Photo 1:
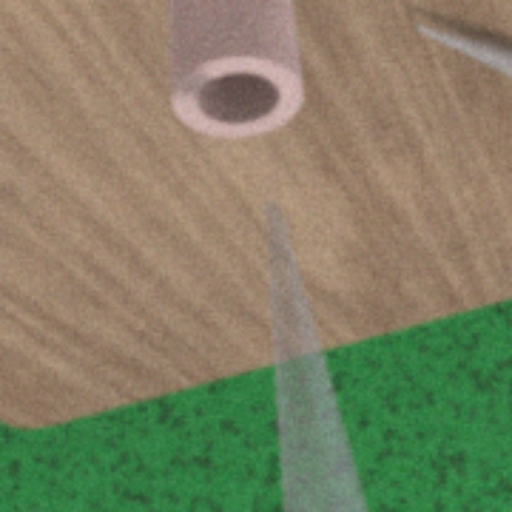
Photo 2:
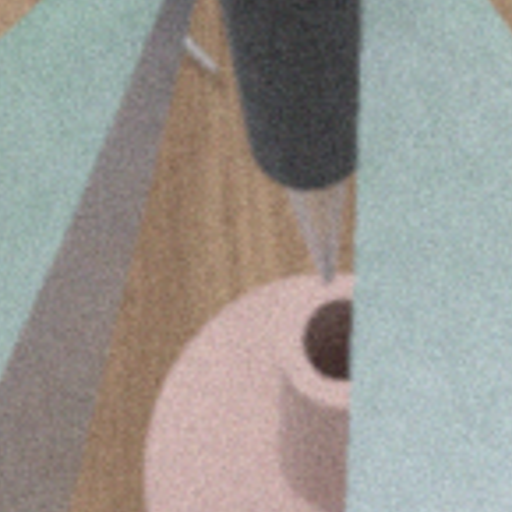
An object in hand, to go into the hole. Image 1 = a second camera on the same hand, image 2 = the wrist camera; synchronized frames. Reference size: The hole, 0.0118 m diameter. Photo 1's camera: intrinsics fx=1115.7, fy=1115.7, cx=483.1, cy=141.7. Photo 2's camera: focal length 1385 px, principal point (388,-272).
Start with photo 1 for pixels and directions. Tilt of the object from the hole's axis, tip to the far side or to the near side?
Far side
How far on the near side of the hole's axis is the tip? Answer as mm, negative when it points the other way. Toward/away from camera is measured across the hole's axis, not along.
-0.9
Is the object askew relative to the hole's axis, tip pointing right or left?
Left
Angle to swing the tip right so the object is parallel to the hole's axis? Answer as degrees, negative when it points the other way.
3
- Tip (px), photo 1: (271,205)
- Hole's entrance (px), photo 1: (238,98)
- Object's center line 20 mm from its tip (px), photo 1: (293,330)
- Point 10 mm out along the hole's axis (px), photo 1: (243,155)
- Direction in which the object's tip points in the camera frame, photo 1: [-0.25, -0.74, 0.62]
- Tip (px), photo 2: (327,277)
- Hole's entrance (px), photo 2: (343,339)
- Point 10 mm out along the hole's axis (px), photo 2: (346,312)
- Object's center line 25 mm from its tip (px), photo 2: (319,209)
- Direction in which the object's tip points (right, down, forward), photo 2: [0.00, 0.64, 0.77]
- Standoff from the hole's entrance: 18.1 mm
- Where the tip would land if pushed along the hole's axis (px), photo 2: (323,328)
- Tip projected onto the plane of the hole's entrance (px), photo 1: (261,100)
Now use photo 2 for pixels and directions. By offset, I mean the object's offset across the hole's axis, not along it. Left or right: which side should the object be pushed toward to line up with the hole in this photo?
right
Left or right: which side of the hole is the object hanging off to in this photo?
left
